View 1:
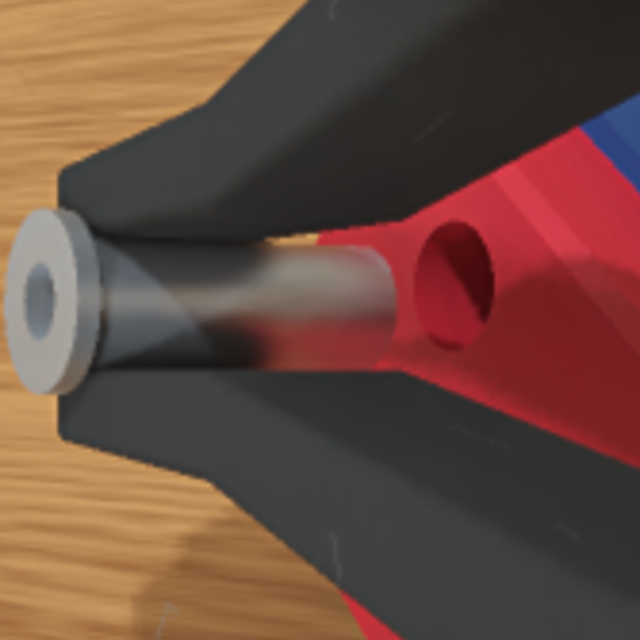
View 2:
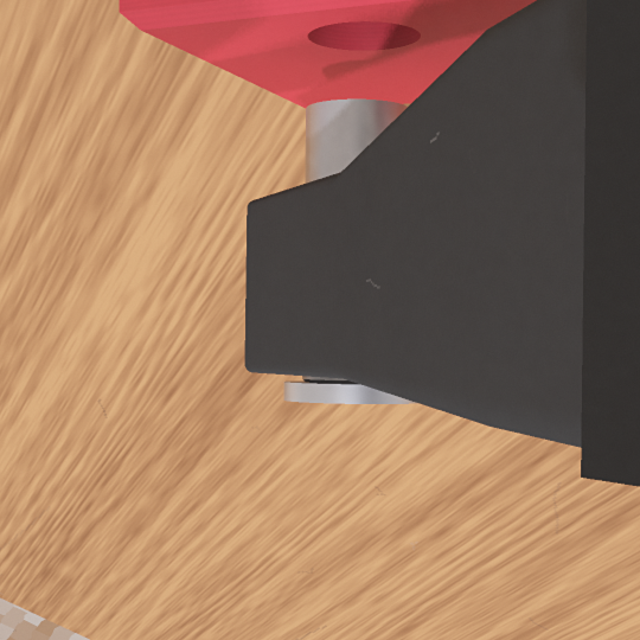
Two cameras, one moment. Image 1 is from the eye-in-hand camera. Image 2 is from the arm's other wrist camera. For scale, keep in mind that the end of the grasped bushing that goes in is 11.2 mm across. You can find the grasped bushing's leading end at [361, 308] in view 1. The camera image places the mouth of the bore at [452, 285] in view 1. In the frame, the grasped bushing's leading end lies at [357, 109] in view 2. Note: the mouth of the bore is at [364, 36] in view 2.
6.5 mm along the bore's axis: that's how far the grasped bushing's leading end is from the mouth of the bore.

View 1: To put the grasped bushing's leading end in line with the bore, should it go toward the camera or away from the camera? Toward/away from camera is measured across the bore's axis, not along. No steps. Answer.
Toward
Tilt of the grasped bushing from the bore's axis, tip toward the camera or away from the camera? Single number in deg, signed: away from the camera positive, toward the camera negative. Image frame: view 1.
-1
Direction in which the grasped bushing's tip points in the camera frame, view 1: [0.91, 0.00, 0.42]
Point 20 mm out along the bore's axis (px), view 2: [362, 227]
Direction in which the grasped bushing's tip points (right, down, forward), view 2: [0.01, -1.00, 0.01]
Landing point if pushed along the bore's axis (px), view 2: [358, 49]
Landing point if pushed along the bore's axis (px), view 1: [418, 309]
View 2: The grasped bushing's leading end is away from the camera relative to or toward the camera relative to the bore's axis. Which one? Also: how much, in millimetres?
5.5 mm away
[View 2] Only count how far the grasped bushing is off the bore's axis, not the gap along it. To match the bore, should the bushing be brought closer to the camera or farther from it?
Closer
